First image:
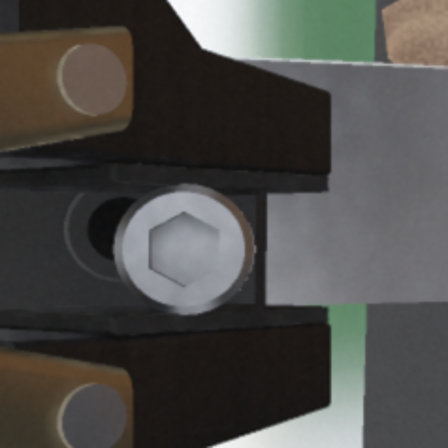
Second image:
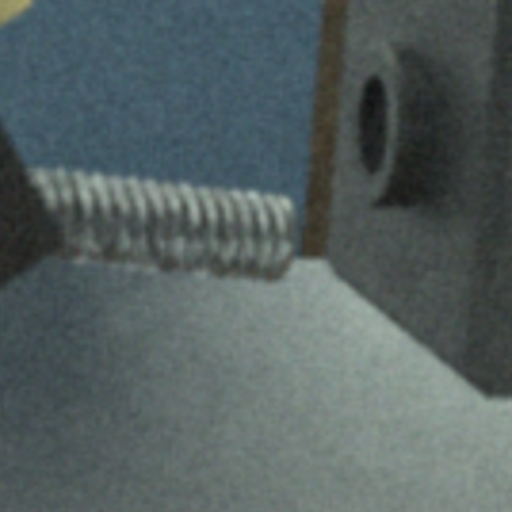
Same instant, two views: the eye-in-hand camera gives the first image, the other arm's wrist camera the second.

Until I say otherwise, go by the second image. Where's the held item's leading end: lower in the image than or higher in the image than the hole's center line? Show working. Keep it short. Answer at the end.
Leading end at (279, 239), hole at (372, 124)
Gap along the axis ≈ 5.4 mm
Pushed straight in, it lands at (356, 241)
Its miss has a component of 117.3 px toward the bottom of the picture
Scale that way ≈ 14.87 px/mm
Offset = 117.3 / 14.87 = 7.9 mm
Answer: lower

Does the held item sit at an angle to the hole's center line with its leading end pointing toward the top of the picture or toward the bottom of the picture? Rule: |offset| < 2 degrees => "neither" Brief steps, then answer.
Leading end at (279, 239)
10 mm back along its center line: (143, 225)
If it were straight, that would be at (134, 237)
The difference has a component of 12.4 px toward the top of the picture
At about 15.21 px/mm, that's 12.4 / 15.21 = 0.8 mm
Its tail end leans asin(0.8 / 10) = 5° that way, so its leading end points toward the bottom of the picture
Answer: down

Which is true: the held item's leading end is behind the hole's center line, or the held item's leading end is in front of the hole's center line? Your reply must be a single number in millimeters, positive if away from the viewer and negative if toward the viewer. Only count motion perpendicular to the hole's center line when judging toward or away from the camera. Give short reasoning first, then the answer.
Leading end at (279, 239), hole at (372, 124)
Gap along the axis ≈ 5.4 mm
Pushed straight in, it lands at (356, 241)
Its miss has a component of 13.0 px away from the viewer
Scale that way ≈ 4.56 px/mm
Offset = 13.0 / 4.56 = 2.9 mm
Answer: +2.9

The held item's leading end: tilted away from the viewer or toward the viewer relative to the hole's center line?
away
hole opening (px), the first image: (123, 229)
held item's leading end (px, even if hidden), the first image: (212, 249)
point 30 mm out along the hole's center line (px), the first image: (128, 281)
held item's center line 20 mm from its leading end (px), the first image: (202, 249)
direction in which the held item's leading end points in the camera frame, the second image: [0.88, 0.12, 0.46]
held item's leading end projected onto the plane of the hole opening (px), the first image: (209, 241)
